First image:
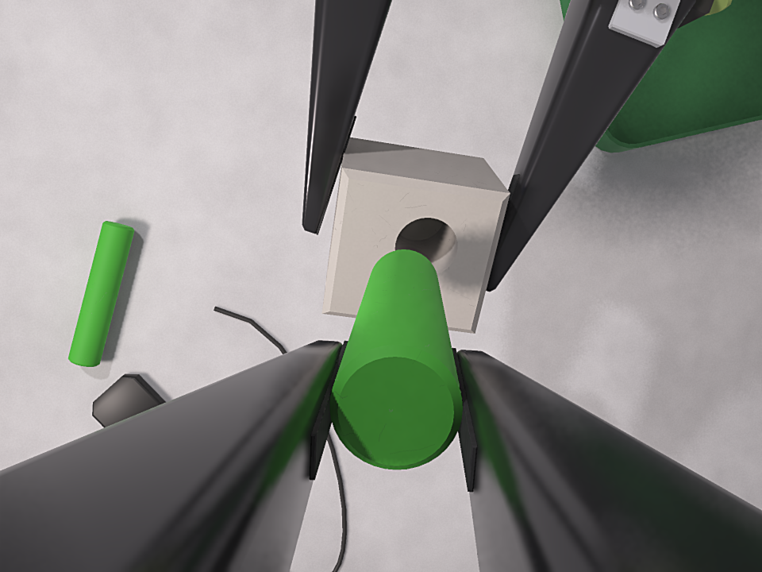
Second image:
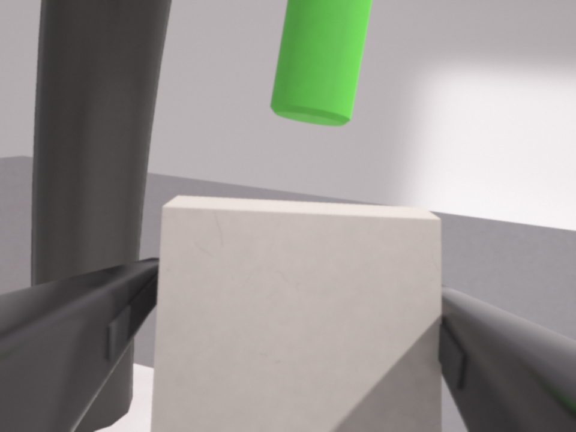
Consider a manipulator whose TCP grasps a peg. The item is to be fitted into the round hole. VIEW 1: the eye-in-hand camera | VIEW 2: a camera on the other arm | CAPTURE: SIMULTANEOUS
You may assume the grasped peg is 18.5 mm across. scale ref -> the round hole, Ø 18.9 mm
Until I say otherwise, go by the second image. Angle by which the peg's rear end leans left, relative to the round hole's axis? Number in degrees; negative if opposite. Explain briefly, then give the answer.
Leading end at [309, 119]
20 mm back along its center line: [324, 30]
If it were straight, that would be at [311, 35]
The difference has a component of 12.4 px right
At about 4.4 px/mm, that's 12.4 / 4.4 = 2.8 mm
Its rear end leans asin(2.8 / 20) = 8° that way, so its leading end points left
Answer: -8
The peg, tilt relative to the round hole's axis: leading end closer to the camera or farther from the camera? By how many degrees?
farther, 10 degrees
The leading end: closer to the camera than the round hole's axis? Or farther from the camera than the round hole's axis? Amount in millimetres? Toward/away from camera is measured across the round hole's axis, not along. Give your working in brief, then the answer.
The second image: leading end at [309, 119], round hole at [274, 211]
The first image: leading end at [403, 282], round hole at [426, 247]
Let g be the gap along the axis, d the offset away from the second image's camera, and s the offset to the right in the second image
s ≈ 7.1 mm
In the second image it looks 21.1 mm out along the axis: 0.99 g - 0.11 d = 21.1
In the first image it looks 7.6 mm out along the axis: 0.37 g + 0.77 d - 0.52 s = 7.6
Solving: g = 21.8 mm, d = 4.2 mm
Answer: farther, 4.2 mm
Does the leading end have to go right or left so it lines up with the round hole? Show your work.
Leading end at [309, 119], round hole at [274, 211]
Gap along the axis ≈ 21.7 mm
Pushed straight in, it lands at [306, 214]
Its miss has a component of 32.4 px right
Scale that way ≈ 4.58 px/mm
Offset = 32.4 / 4.58 = 7.1 mm
Answer: left
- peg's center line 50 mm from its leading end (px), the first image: [400, 334]
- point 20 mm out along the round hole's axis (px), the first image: [433, 273]
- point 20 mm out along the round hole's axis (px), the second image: [277, 120]
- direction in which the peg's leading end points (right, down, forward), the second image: [-0.17, 0.98, 0.08]
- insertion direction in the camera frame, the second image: [-0.03, 0.99, -0.10]
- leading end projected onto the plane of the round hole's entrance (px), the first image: [399, 253]
